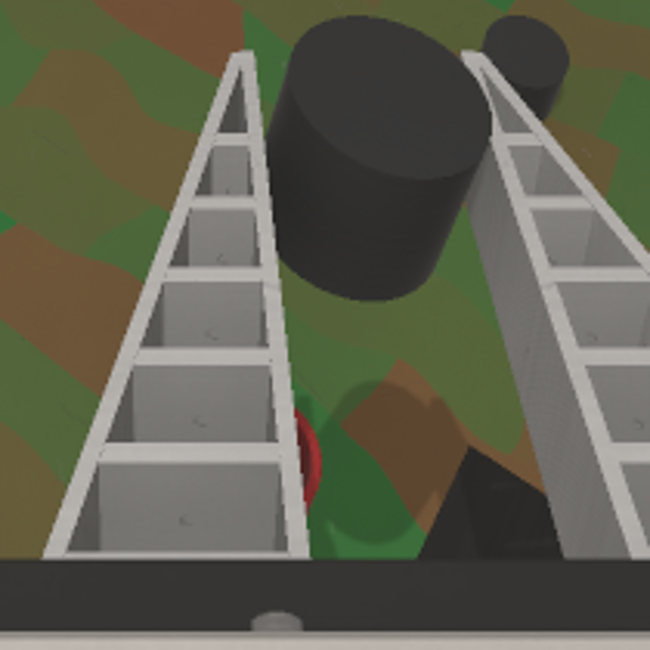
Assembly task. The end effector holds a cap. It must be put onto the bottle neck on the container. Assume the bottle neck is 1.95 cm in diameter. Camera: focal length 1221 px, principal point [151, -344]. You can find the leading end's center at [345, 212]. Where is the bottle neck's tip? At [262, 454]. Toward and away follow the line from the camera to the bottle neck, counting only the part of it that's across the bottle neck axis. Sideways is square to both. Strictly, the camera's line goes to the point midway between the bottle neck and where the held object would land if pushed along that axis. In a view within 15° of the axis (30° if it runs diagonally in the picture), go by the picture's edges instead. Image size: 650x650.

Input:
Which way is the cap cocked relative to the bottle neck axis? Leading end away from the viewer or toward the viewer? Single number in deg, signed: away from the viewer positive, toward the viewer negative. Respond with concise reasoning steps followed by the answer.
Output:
Leading end at [345, 212]
20 mm back along its center line: [385, 103]
If it were straight, that would be at [374, 122]
The difference has a component of 23.6 px away from the viewer
At about 6.91 px/mm, that's 23.6 / 6.91 = 3.4 mm
Its back end leans asin(3.4 / 20) = 10° that way, so its leading end points toward the viewer
So: -10
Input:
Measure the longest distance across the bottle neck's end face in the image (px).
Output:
135
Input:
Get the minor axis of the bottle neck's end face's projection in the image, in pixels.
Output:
115
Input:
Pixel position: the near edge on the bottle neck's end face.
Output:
[243, 517]
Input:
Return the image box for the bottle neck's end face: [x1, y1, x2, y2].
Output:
[203, 391, 322, 523]
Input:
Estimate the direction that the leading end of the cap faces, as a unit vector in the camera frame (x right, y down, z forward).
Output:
[-0.17, 0.87, 0.45]
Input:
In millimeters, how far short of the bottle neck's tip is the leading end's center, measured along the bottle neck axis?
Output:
72.4 mm
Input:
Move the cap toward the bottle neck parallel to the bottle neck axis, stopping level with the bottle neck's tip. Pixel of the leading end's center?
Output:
[268, 452]
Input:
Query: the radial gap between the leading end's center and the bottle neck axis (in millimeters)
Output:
1.0
